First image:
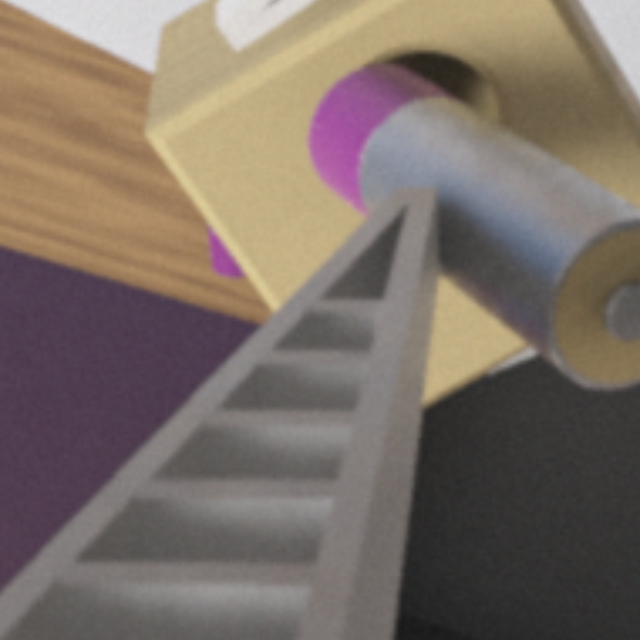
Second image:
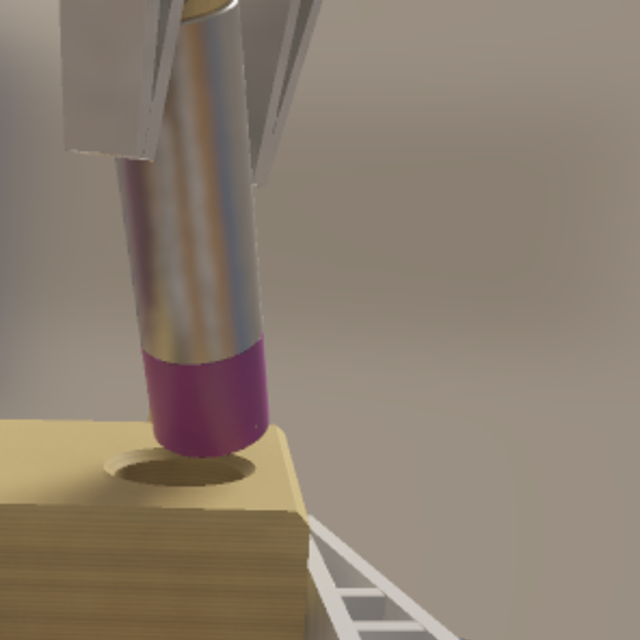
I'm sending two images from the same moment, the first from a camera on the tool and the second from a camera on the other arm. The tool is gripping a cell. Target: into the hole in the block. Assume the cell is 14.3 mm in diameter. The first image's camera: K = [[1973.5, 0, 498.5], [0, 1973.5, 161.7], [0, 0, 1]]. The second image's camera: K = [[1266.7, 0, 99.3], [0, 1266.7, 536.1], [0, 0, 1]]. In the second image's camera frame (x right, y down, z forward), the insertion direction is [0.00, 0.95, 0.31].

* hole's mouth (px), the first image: [424, 127]
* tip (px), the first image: [373, 132]
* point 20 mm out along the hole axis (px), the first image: [439, 207]
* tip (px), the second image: [211, 426]
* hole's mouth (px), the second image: [179, 465]
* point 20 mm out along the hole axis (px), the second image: [183, 298]
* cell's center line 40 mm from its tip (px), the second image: [176, 103]
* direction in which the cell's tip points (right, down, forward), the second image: [0.14, 0.79, 0.60]
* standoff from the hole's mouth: 4.0 mm
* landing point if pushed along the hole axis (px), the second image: [210, 458]
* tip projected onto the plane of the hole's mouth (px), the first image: [372, 117]
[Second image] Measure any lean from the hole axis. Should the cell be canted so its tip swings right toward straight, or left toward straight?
Left
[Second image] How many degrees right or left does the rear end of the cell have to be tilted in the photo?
6.9° right.
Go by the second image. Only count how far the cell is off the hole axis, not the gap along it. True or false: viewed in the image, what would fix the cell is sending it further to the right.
False
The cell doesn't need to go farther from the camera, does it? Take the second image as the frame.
No, it doesn't.
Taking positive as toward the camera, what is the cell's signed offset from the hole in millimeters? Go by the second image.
-4.0 mm
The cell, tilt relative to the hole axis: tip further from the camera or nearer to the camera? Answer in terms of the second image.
further
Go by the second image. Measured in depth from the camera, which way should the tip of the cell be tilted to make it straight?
Toward the camera
